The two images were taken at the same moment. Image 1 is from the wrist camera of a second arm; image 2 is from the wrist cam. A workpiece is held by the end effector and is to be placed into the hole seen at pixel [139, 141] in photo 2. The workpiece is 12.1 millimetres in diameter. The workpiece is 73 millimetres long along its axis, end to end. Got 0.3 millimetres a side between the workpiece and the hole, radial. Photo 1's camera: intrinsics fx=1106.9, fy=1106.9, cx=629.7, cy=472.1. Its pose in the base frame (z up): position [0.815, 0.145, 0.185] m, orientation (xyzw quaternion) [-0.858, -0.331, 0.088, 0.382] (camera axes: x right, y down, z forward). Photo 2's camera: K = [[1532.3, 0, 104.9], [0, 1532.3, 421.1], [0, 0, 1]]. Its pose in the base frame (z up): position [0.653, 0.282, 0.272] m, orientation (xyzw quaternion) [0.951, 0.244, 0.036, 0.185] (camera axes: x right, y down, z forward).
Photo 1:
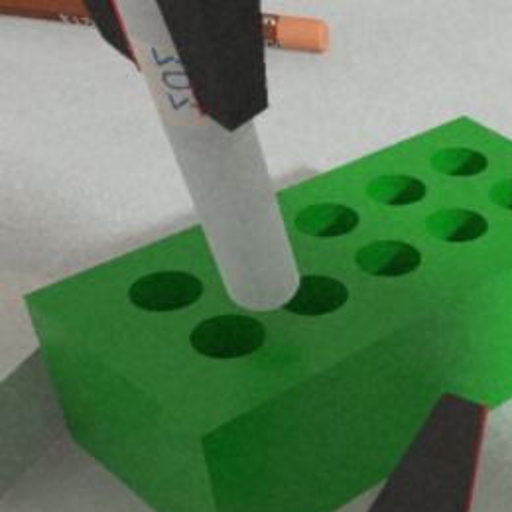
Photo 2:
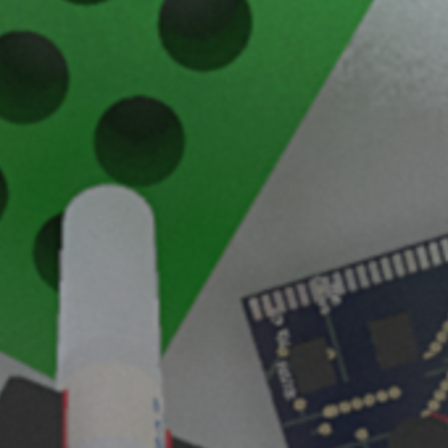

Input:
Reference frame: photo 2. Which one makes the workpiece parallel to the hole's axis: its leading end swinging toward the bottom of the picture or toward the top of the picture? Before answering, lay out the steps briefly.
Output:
Leading end at (108, 221)
30 mm back along its center line: (109, 349)
If it were straight, that would be at (103, 285)
The difference has a component of 66.6 px toward the bottom of the picture
At about 8.07 px/mm, that's 66.6 / 8.07 = 8.3 mm
Its rear end leans asin(8.3 / 30) = 16° that way, so its leading end points toward the top of the picture
Final answer: Down

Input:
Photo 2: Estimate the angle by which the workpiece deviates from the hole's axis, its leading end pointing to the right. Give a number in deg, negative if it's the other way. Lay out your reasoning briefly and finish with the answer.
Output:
Leading end at (108, 221)
30 mm back along its center line: (109, 349)
If it were straight, that would be at (103, 285)
The difference has a component of 5.4 px to the right
At about 8.46 px/mm, that's 5.4 / 8.46 = 0.6 mm
Its rear end leans asin(0.6 / 30) = 1° that way, so its leading end points to the left
Final answer: -1

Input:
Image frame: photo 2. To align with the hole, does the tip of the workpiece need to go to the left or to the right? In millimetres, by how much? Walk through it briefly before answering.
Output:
Leading end at (108, 221), hole at (139, 141)
Gap along the axis ≈ 7.2 mm
Pushed straight in, it lands at (109, 208)
Its miss has a component of 29.3 px to the left
Scale that way ≈ 7.24 px/mm
Offset = 29.3 / 7.24 = 4.0 mm
Final answer: Right, 4.0 mm

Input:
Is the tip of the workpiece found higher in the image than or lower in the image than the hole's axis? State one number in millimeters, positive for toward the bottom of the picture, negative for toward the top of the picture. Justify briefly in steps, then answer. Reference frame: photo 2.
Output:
Leading end at (108, 221), hole at (139, 141)
Gap along the axis ≈ 7.2 mm
Pushed straight in, it lands at (109, 208)
Its miss has a component of 67.1 px toward the bottom of the picture
Scale that way ≈ 7.15 px/mm
Offset = 67.1 / 7.15 = 9.4 mm
Final answer: 9.4
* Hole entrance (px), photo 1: (312, 294)
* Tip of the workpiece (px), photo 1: (264, 286)
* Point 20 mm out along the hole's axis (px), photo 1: (301, 197)
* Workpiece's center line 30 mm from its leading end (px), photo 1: (220, 155)
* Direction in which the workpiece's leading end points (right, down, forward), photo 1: [-0.07, 0.50, 0.86]
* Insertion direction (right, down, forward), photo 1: [-0.10, 0.71, 0.69]
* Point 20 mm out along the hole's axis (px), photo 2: (139, 174)
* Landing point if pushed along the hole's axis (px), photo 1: (269, 319)
